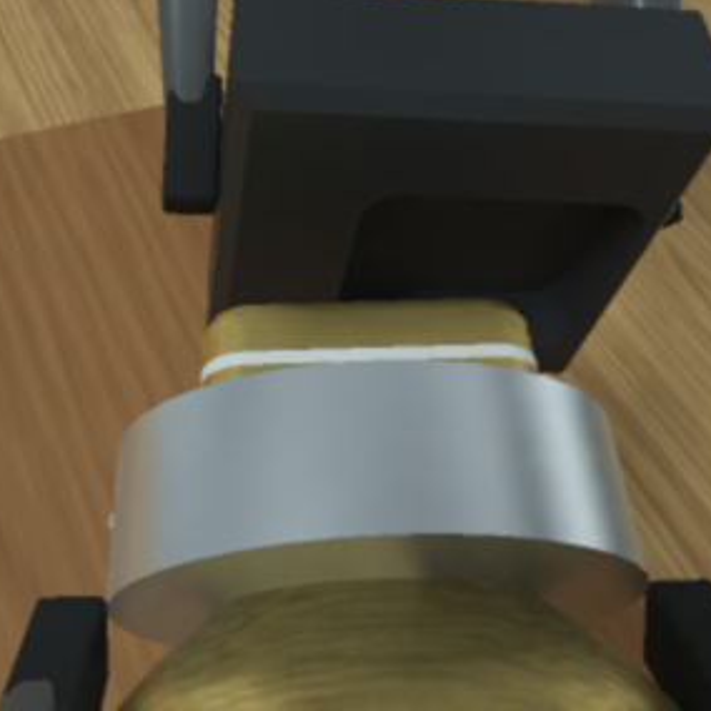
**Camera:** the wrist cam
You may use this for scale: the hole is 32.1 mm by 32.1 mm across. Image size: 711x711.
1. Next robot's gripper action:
Turn the held part 5.8° clockwise, as seen from its rear end. Shift the held part 14.8 mm to the right and 5.7 mm away from the viewer. Then push it straight in.
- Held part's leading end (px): [356, 374]
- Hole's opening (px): [477, 279]
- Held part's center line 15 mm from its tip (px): [369, 515]
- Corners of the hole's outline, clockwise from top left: [366, 193], [657, 206], [565, 348], [325, 341]
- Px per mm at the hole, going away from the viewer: 4.4
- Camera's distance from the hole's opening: 12.4 cm
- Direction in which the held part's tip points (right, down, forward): [-0.04, -0.75, 0.66]
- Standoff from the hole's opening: 13.4 mm
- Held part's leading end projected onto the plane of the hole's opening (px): [348, 268]
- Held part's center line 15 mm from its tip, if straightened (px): [368, 515]
